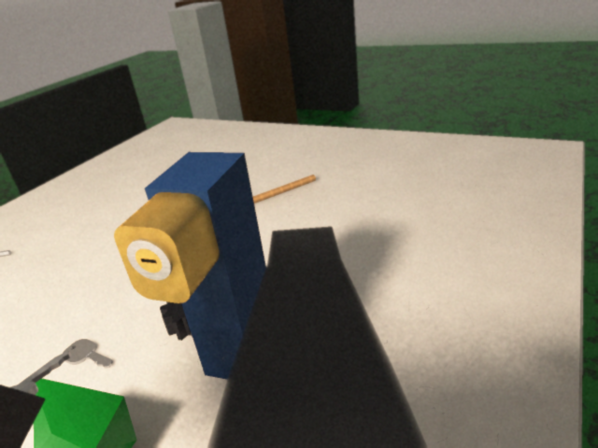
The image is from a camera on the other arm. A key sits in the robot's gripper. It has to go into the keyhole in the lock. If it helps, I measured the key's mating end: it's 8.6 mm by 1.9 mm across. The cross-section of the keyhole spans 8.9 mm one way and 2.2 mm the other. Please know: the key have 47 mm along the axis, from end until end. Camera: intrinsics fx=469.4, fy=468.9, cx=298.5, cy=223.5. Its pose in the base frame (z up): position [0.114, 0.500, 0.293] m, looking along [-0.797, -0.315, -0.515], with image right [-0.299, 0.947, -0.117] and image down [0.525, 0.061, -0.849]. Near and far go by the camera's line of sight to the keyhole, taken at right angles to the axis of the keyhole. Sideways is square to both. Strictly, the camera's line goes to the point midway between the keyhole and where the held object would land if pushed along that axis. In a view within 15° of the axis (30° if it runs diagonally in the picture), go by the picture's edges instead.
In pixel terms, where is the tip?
(68, 353)
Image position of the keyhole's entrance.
(148, 260)
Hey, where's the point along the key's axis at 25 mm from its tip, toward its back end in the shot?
(22, 387)
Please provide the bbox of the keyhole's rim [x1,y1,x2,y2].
[140, 258, 157, 263]
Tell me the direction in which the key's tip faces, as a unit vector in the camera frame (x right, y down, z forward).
[0.23, -0.26, 0.94]
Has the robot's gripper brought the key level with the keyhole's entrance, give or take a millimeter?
no
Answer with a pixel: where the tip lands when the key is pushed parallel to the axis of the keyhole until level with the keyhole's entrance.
(134, 282)
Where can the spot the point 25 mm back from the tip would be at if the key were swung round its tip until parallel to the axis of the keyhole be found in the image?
(23, 401)
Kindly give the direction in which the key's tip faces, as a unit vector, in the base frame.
[-0.95, -0.09, -0.29]
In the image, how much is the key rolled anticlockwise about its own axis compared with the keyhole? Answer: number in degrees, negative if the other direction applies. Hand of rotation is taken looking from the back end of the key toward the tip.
18
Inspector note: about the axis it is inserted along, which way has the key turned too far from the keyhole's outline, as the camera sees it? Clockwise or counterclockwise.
counterclockwise
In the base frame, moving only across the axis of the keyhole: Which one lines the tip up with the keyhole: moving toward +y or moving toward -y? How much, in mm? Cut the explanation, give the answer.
+y, 13.7 mm
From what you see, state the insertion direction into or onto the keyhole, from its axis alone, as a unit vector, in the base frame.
[-1.00, 0.00, 0.00]
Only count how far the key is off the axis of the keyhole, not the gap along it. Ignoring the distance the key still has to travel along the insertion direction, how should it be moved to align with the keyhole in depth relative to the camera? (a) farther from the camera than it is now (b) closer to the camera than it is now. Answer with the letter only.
b
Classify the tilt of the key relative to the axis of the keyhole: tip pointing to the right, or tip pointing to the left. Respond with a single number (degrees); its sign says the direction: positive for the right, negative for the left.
9
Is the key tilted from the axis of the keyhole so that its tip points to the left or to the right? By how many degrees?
right, 9 degrees
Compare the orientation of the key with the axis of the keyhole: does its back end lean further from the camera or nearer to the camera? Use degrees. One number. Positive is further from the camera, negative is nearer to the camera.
-15
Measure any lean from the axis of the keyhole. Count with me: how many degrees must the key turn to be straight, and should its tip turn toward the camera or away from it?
15 degrees, toward the camera.
